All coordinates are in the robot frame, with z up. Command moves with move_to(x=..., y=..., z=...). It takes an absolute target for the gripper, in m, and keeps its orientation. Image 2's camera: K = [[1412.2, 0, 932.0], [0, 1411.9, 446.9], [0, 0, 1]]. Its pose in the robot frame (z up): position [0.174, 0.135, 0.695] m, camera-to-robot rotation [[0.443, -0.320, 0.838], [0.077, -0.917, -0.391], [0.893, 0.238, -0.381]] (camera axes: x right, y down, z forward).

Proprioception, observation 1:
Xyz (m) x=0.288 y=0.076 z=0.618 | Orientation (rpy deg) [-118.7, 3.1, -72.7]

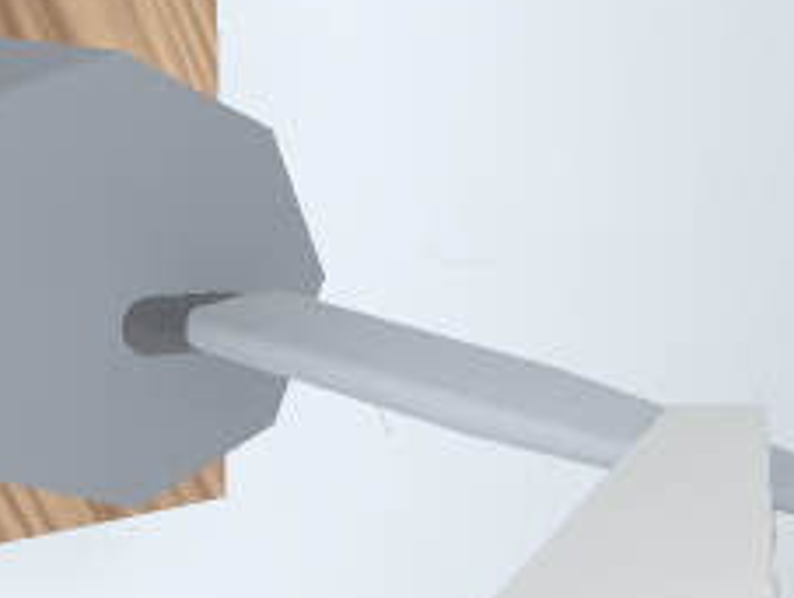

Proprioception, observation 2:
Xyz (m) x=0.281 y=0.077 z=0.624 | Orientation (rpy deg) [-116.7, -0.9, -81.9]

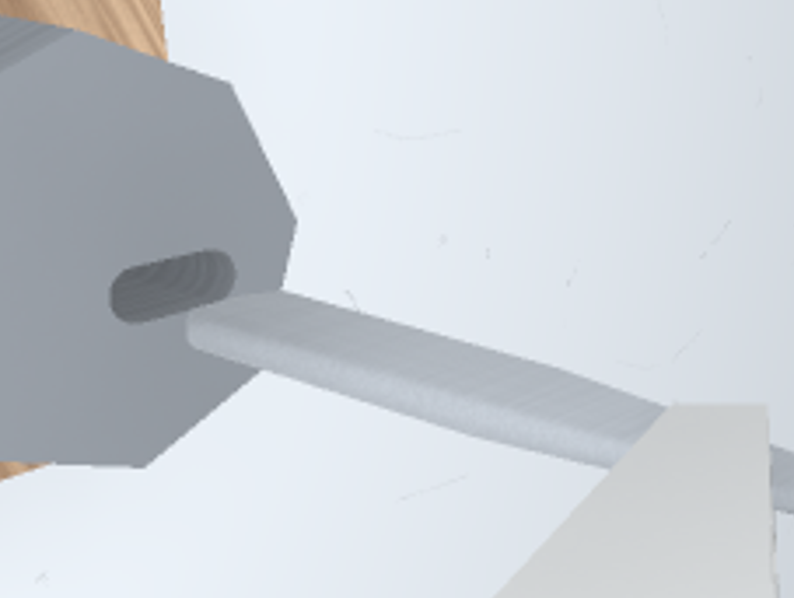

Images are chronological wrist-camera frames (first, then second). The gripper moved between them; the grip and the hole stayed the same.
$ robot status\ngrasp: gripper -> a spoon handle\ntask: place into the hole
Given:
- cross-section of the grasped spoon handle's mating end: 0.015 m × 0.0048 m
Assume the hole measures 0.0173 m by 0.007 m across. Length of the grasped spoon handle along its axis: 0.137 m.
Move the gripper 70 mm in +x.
move_to(x=0.351, y=0.077, z=0.624)
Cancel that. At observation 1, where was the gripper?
x=0.288 y=0.076 z=0.618
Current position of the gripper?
x=0.281 y=0.077 z=0.624
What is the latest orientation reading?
[-116.7, -0.9, -81.9]
